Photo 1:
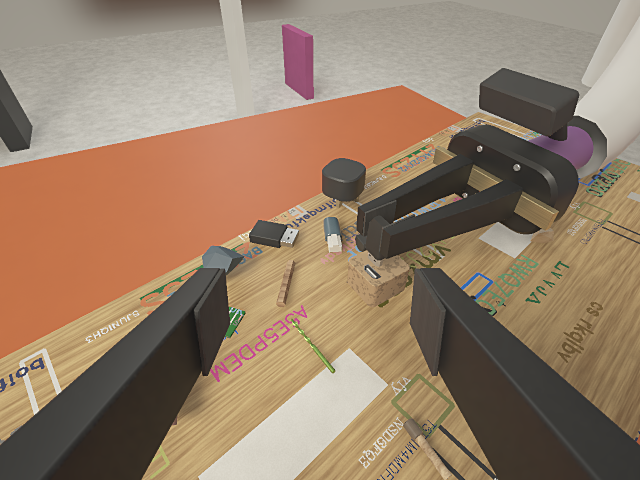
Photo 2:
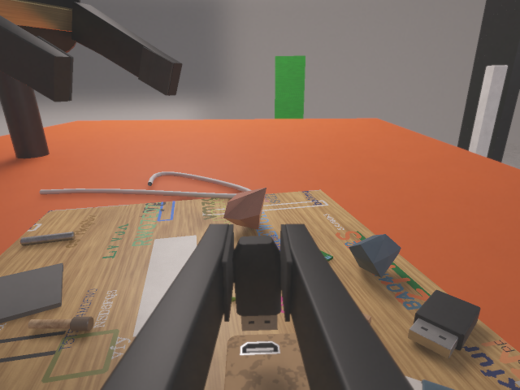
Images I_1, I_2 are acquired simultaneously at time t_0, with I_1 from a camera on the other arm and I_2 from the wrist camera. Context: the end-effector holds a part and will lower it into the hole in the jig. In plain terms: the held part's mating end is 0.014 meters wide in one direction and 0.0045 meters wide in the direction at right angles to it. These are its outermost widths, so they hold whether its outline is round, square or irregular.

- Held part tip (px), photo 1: (373, 260)
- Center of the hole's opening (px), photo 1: (371, 272)
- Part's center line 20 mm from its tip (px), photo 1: (377, 241)
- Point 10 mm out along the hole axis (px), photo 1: (372, 262)
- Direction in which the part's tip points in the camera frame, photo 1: [-0.03, 0.73, 0.68]
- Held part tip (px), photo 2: (259, 326)
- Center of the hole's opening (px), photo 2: (259, 347)
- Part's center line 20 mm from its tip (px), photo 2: (257, 284)
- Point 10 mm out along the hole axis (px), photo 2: (259, 328)
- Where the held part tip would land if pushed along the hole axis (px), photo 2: (260, 349)
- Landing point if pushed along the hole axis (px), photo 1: (372, 271)
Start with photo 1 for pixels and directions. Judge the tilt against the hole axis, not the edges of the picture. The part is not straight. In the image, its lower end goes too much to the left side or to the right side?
left
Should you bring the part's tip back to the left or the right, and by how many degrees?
The right, 2°
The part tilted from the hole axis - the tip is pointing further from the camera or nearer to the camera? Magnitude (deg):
0°
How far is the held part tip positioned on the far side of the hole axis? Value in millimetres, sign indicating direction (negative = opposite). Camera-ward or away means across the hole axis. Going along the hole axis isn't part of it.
+0.7
